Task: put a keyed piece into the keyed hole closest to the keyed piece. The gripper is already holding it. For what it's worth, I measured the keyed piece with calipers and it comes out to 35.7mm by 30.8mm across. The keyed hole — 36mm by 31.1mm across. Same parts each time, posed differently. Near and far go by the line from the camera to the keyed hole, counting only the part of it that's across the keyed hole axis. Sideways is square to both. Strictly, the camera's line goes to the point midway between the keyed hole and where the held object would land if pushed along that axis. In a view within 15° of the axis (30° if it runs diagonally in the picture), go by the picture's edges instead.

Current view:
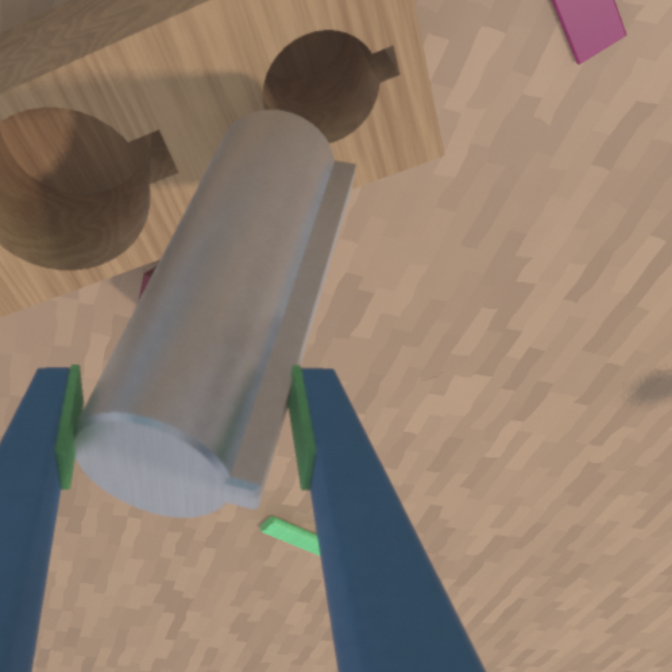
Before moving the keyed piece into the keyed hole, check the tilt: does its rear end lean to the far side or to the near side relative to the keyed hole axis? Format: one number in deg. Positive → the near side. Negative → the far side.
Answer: -1
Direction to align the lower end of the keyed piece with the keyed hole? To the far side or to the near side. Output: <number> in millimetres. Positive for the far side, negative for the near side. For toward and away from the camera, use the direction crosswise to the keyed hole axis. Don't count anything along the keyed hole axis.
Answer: -7
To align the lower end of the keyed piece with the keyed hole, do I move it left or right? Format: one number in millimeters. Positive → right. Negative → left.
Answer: +16
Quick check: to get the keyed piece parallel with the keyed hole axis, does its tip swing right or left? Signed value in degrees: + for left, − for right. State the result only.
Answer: +20

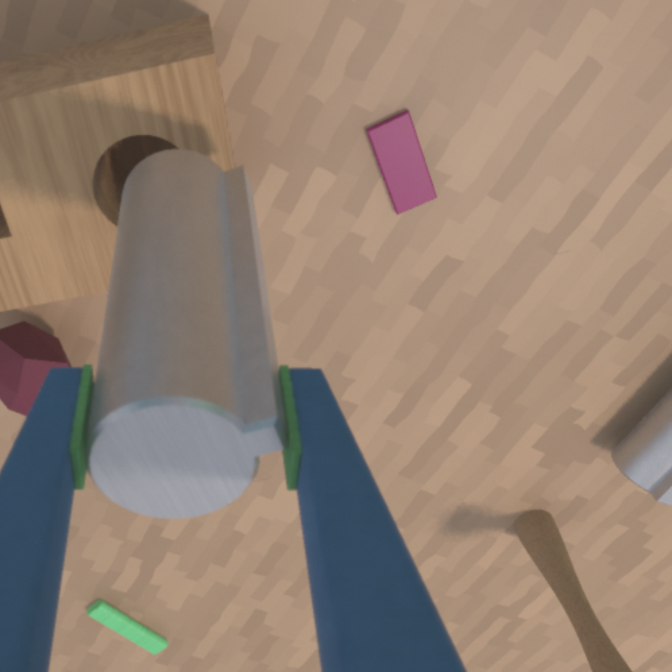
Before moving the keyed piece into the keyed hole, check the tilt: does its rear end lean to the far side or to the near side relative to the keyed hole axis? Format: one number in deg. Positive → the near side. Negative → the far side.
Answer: -6
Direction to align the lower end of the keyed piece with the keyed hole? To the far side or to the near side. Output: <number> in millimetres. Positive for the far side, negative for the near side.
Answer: +4
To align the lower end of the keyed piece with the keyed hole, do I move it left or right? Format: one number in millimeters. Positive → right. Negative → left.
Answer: -10
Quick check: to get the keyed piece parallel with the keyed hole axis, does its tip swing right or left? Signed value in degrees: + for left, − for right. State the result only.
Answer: 0

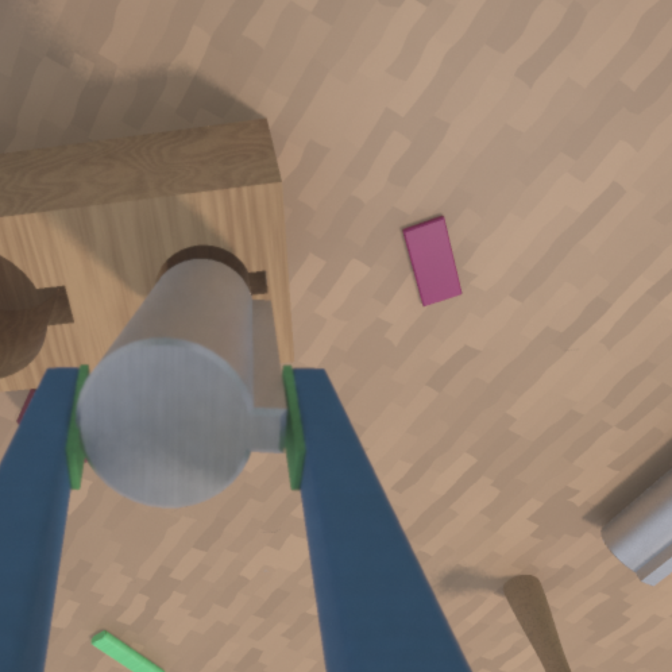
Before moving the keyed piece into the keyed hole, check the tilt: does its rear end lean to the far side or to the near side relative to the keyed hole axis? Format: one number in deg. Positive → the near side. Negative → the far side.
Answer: +19
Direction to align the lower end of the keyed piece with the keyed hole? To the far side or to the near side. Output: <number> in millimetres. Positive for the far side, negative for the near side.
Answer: +4
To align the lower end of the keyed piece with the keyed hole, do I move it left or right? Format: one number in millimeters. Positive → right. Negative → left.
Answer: +1
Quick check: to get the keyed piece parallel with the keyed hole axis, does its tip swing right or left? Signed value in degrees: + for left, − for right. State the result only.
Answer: +3

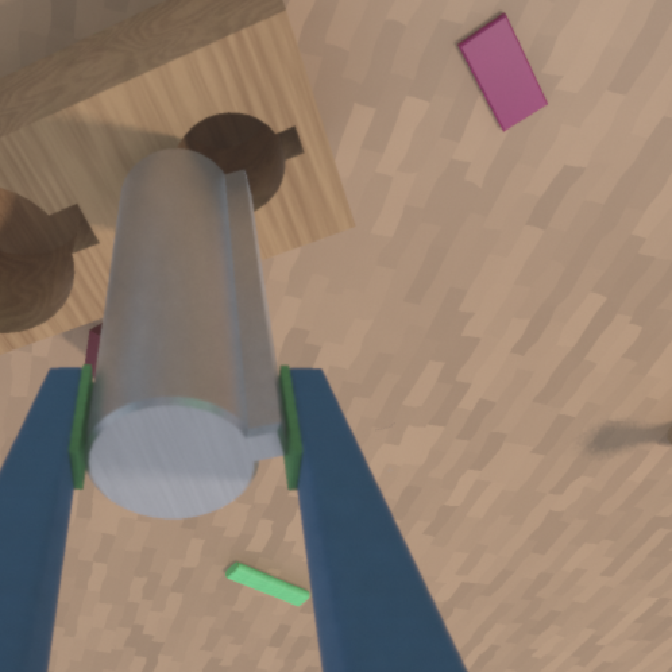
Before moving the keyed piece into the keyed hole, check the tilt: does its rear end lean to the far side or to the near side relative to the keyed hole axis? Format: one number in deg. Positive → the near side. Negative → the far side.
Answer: 0
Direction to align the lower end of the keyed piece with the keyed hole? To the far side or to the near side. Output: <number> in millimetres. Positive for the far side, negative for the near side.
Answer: -6
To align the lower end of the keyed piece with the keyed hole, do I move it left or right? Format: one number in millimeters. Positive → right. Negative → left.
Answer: +15
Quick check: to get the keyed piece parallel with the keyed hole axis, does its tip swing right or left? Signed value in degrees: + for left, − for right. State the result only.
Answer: 0

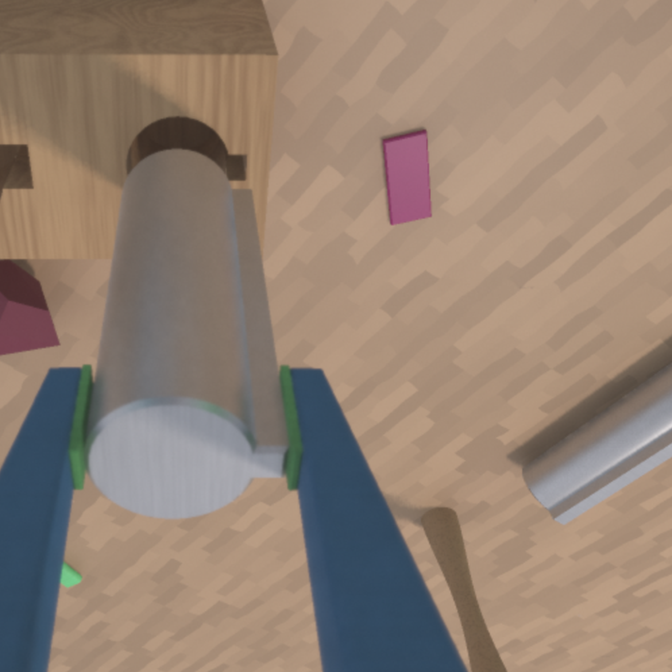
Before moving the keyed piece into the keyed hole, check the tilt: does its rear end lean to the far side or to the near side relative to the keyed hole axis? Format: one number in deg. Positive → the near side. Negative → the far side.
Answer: 0
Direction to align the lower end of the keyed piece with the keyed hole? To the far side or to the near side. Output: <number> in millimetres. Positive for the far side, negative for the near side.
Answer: 0
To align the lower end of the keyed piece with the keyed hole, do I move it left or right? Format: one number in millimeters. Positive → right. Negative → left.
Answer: 0
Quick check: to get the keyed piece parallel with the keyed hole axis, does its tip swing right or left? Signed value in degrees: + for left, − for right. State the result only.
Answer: 0

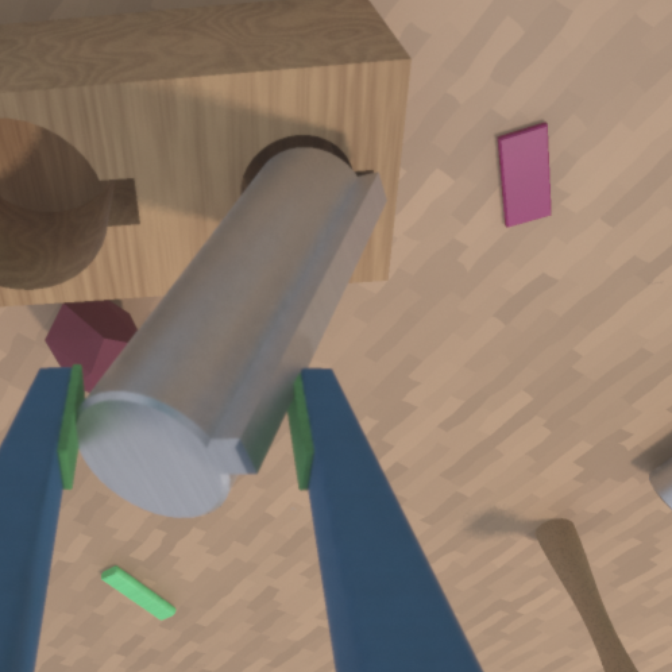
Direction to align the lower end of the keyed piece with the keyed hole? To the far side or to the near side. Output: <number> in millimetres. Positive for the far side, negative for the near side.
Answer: -1
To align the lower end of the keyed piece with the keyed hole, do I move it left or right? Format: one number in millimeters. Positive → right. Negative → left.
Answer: -2
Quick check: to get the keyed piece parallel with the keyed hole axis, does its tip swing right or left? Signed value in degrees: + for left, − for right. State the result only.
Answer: +23

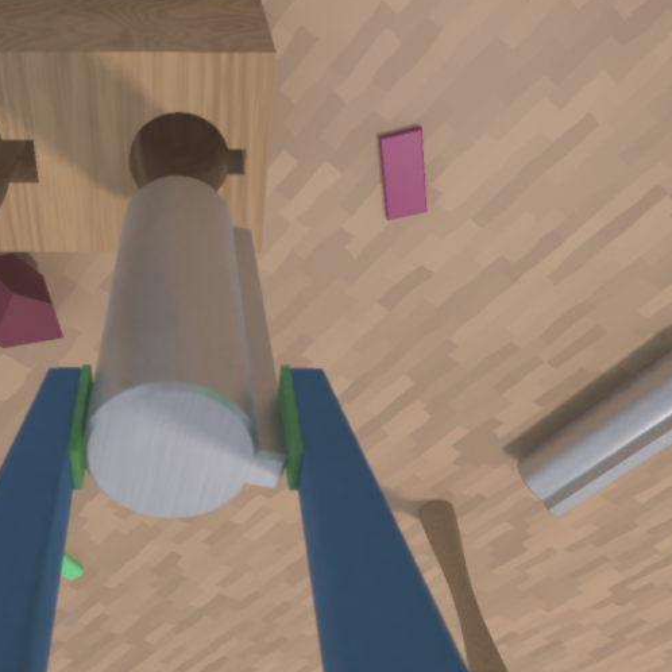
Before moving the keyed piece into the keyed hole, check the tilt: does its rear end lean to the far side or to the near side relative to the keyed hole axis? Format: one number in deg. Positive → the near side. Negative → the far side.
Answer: +6
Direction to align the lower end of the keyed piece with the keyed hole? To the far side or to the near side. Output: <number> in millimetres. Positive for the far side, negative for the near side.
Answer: -6
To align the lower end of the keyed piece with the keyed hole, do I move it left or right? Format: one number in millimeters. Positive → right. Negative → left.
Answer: 0
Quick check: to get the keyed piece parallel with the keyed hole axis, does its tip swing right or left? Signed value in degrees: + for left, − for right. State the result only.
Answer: 0

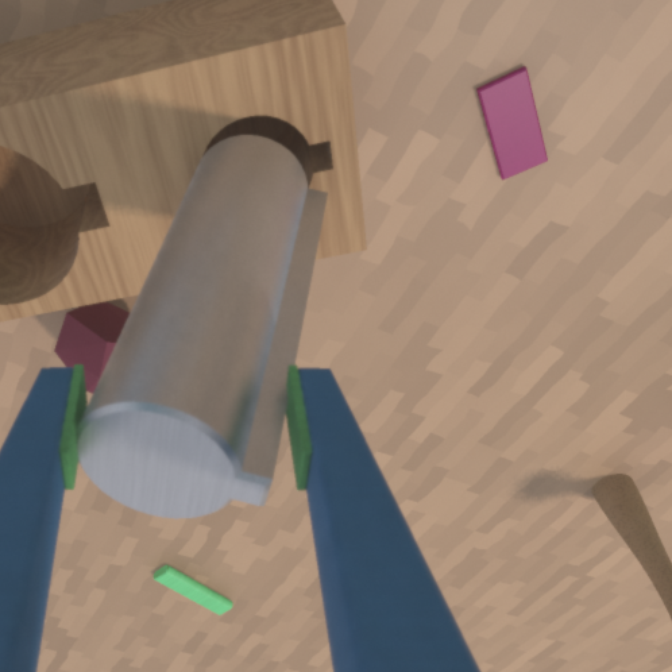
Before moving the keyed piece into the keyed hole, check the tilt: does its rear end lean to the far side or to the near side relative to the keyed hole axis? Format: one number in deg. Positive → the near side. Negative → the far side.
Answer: -1
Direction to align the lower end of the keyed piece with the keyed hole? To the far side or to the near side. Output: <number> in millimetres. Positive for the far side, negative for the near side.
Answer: -2
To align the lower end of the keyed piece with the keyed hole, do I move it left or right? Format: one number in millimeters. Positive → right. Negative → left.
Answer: +2
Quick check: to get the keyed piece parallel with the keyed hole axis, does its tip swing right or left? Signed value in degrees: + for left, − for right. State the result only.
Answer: +14
